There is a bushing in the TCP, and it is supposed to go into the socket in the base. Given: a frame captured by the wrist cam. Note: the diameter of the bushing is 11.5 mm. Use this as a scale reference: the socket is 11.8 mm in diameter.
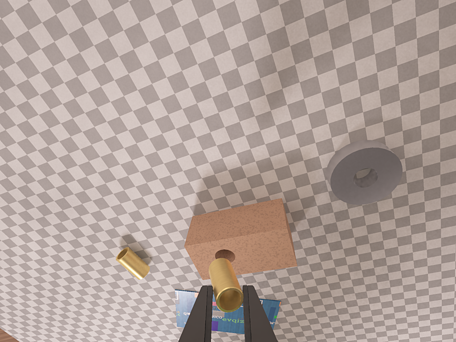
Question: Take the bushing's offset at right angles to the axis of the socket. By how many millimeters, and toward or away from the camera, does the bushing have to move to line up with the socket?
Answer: 14 mm away from the camera.
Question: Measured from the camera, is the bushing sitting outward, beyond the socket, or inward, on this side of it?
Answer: Inward
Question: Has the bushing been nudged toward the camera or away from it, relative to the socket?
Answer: Toward it
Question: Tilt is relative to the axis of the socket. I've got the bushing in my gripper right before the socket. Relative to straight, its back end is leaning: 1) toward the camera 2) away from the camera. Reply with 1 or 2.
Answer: 1
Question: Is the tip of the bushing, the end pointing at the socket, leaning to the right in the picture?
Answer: No
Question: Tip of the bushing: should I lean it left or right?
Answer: Right.
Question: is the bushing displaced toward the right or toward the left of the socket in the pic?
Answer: toward the left
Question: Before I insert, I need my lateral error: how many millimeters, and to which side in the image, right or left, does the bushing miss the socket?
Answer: 2 mm, left
